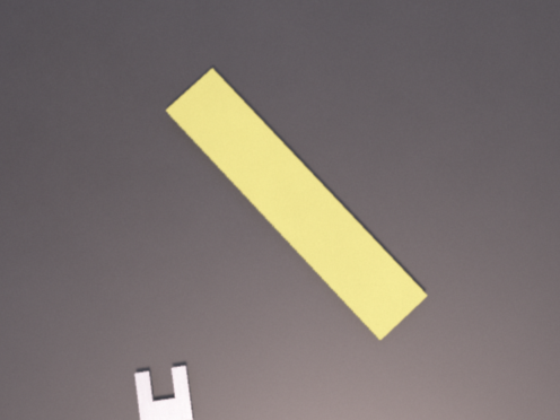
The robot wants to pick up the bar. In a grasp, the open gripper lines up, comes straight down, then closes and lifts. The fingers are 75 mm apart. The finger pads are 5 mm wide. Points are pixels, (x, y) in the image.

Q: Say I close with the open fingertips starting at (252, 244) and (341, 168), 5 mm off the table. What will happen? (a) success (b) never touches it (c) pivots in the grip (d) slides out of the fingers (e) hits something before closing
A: a
